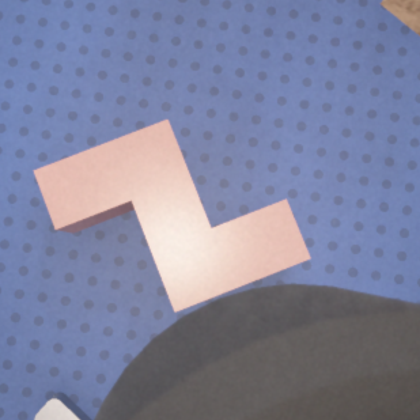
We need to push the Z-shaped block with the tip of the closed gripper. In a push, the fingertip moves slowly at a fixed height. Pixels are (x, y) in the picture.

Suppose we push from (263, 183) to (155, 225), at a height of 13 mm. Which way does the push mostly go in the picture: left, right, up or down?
left

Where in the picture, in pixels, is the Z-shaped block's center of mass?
(171, 217)

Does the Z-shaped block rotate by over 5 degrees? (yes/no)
no
